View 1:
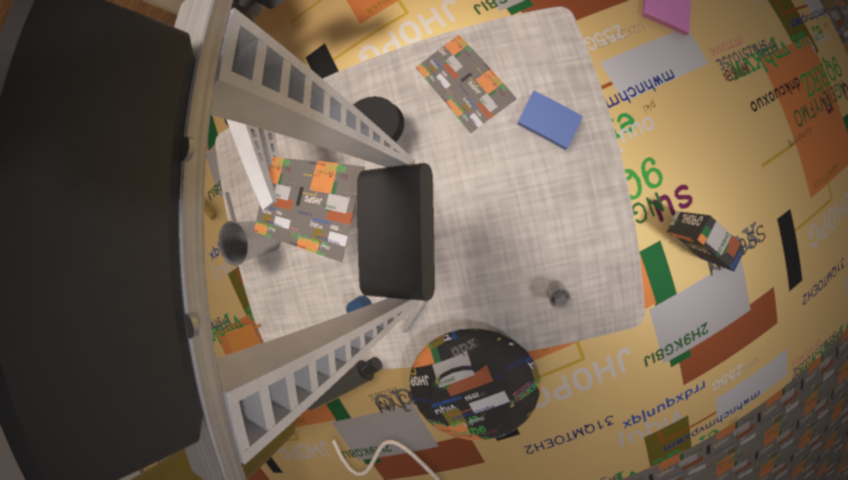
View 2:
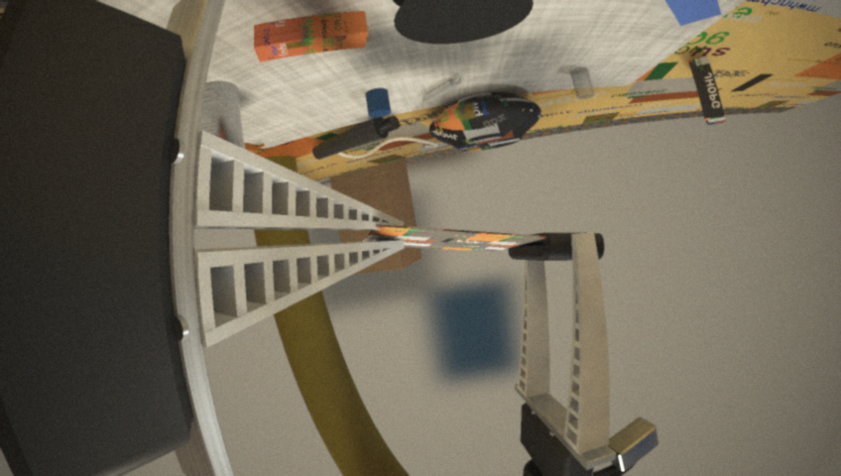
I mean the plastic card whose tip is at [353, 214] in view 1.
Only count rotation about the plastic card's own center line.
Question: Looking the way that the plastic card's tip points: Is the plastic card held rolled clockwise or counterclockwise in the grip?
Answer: Counterclockwise
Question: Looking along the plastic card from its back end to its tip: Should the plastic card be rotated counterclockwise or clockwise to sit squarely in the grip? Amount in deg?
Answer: Clockwise, 10°
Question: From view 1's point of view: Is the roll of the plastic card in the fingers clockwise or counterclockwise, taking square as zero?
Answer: Clockwise
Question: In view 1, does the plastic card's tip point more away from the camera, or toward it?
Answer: Toward
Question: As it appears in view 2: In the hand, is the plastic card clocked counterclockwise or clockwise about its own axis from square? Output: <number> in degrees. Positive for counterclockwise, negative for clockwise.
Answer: +10
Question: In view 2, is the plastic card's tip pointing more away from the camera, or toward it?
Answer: Away
